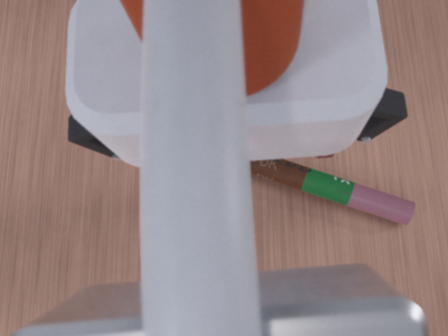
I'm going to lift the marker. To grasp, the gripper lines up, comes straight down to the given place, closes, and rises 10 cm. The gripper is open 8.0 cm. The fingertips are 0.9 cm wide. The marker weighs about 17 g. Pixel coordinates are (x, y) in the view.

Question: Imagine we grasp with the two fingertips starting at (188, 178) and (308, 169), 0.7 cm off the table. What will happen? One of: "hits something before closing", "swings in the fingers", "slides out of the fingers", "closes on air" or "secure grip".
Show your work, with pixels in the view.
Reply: Way in: a finger hits the marker at (310, 172).
Answer: hits something before closing
